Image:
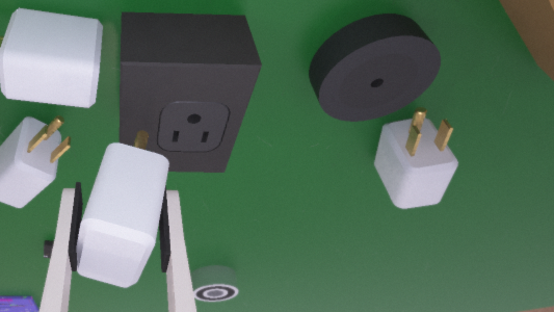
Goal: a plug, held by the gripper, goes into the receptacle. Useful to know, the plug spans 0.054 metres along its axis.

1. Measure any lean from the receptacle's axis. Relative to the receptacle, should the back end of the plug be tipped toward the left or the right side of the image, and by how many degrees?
Toward the right side, 10.6 degrees

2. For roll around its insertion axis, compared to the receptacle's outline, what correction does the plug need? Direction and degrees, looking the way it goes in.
Counterclockwise 9.0°

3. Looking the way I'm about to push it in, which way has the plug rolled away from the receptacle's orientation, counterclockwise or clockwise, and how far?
Clockwise, 9.0°.

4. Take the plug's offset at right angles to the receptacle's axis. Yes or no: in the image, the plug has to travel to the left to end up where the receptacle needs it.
No

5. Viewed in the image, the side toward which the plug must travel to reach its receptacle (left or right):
Right

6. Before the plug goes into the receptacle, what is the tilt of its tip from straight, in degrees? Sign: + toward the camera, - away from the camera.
-6.0°

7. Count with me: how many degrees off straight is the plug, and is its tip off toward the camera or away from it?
6.0 degrees, away from the camera.

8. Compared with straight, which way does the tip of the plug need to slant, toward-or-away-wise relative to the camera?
Toward the camera

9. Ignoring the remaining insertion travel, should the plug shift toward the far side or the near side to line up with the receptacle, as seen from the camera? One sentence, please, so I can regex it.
It should shift toward the far side.
